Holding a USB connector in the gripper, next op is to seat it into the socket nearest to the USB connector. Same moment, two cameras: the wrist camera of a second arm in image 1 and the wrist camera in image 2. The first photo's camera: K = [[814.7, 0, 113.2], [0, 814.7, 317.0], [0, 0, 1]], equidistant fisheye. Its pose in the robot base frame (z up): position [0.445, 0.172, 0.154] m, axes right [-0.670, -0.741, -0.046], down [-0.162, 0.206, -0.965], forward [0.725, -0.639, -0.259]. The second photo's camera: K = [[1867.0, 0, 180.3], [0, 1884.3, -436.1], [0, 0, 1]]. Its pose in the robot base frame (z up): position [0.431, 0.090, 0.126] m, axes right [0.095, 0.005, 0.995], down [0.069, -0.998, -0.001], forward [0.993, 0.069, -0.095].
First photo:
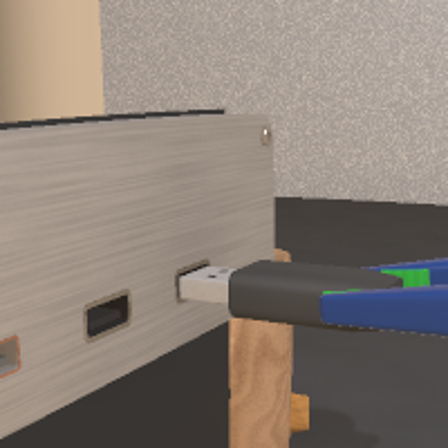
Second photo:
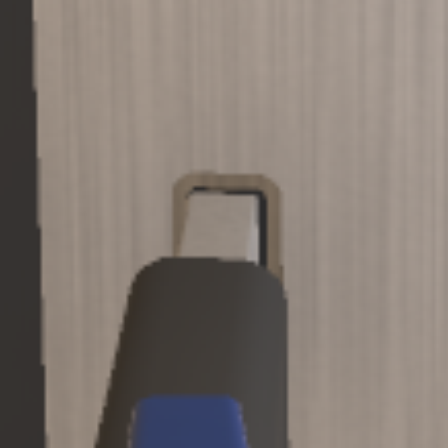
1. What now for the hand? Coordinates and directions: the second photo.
It's lined up and straight, so slide it straight in.
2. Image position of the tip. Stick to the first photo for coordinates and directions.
[193, 282]
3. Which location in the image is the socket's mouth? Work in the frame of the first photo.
[193, 280]
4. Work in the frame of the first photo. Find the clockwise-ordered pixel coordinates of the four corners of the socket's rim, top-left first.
[177, 274], [207, 262], [208, 286], [178, 299]
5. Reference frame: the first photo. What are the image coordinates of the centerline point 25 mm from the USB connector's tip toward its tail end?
[306, 293]
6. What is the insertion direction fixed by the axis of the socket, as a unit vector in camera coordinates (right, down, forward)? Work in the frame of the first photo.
[-0.82, -0.11, 0.56]
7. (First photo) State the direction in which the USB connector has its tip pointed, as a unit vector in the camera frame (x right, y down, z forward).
[-0.82, -0.11, 0.56]
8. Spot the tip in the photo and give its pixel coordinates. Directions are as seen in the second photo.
[224, 278]
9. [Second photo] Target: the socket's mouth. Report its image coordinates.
[227, 279]
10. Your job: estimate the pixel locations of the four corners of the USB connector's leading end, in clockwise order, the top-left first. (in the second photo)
[188, 190], [257, 193], [259, 364], [191, 362]
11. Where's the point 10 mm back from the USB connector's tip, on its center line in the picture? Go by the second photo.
[212, 367]
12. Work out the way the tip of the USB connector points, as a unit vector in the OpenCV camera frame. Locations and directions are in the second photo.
[0.09, -0.16, 0.98]
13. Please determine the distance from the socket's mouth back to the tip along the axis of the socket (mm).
0.1 mm
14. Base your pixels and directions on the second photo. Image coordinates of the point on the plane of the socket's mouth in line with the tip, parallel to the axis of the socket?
[224, 277]
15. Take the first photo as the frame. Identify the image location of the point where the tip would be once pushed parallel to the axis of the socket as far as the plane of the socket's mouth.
[193, 281]
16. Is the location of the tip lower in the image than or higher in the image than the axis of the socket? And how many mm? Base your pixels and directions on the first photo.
Lower, 0.3 mm
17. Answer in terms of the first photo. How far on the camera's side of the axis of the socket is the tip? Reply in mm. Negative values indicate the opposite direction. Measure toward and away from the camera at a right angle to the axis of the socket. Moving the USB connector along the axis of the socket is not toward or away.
0.1
